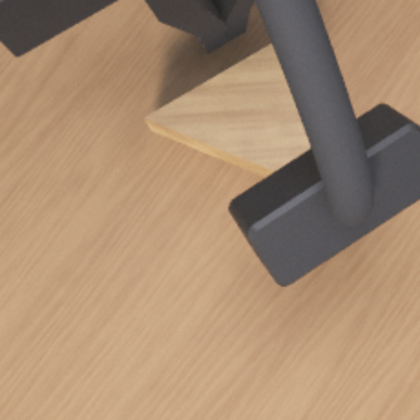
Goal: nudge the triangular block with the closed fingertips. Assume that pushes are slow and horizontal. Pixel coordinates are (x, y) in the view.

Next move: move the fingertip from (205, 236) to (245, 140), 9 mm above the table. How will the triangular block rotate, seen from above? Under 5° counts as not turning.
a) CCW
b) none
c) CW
b

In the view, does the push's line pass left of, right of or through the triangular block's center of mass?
Through it

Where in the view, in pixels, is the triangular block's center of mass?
(254, 117)

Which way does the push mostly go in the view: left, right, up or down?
up
